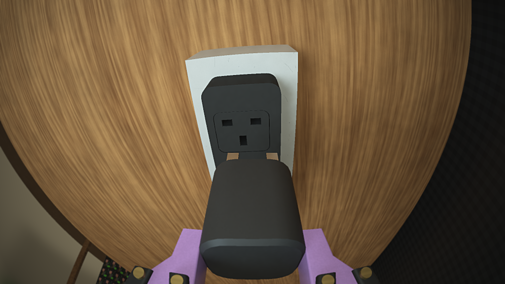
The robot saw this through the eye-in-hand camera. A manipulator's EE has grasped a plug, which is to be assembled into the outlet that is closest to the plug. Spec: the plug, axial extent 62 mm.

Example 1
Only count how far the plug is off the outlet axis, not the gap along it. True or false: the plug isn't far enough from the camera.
True
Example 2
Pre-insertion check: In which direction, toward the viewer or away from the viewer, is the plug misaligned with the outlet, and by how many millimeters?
Toward the viewer, 3 mm
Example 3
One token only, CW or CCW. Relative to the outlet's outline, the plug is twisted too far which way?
CW
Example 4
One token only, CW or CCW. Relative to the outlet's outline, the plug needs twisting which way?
CCW
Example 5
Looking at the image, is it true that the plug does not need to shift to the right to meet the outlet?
Yes
